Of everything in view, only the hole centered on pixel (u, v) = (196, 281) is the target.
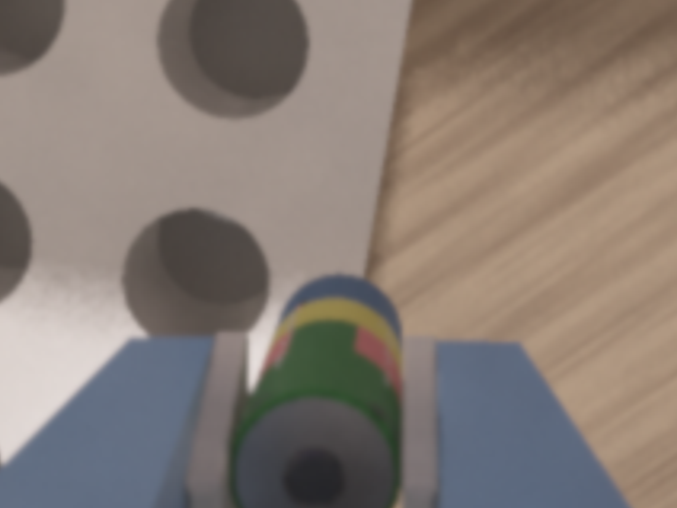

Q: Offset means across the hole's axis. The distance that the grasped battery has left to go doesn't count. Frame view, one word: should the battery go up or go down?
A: up
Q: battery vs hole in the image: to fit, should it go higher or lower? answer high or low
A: high
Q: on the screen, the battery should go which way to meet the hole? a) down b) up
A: b
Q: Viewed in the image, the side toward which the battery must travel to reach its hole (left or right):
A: Left
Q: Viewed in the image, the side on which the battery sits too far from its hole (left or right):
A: Right
